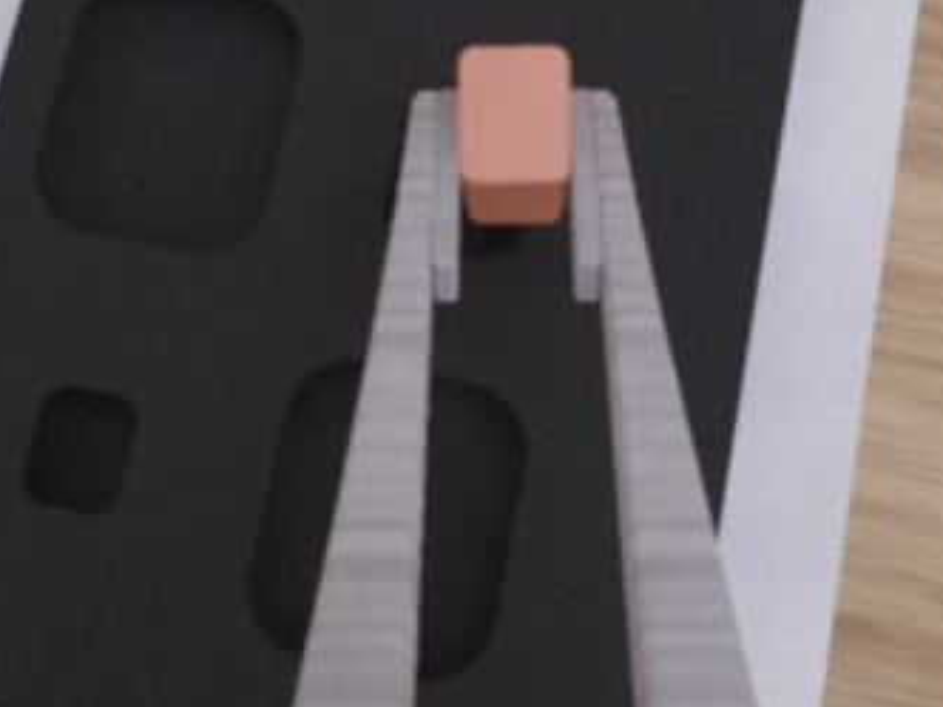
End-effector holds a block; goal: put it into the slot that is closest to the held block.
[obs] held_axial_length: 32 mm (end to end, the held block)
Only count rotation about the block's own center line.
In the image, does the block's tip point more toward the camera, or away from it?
away
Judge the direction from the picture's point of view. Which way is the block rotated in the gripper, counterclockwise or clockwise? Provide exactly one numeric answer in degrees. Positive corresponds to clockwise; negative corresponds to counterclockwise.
0
